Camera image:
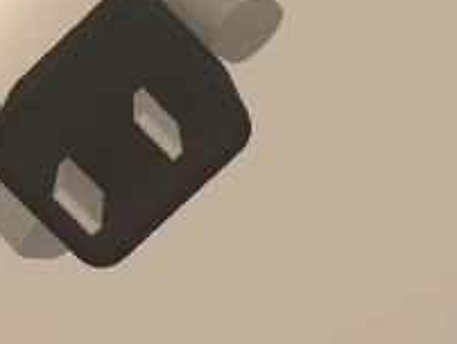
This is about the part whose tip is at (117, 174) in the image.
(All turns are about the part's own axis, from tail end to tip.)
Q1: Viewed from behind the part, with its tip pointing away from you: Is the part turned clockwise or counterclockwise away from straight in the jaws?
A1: counterclockwise
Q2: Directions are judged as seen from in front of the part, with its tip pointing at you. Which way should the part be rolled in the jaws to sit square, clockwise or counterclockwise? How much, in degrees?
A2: counterclockwise, 4°
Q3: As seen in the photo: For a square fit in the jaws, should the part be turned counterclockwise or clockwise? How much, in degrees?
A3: counterclockwise, 4°
